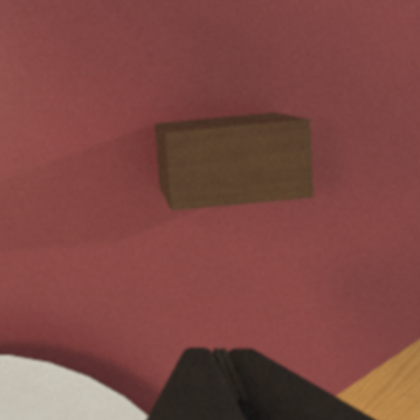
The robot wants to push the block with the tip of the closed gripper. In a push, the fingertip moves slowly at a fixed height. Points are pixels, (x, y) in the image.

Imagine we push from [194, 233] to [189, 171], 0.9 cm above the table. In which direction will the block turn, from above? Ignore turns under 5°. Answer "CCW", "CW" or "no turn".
CW
